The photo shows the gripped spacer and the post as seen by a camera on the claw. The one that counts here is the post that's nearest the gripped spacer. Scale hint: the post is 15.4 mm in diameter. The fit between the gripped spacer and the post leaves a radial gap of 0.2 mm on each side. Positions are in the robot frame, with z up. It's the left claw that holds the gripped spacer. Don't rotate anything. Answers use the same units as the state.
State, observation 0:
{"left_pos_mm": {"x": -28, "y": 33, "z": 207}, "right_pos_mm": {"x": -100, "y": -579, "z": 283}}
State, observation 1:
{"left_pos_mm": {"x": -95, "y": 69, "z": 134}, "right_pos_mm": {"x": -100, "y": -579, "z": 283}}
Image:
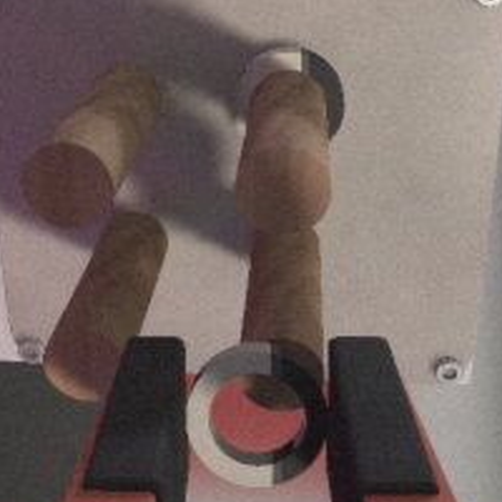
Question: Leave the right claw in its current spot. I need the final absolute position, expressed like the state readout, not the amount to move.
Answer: {"x": -100, "y": -579, "z": 283}
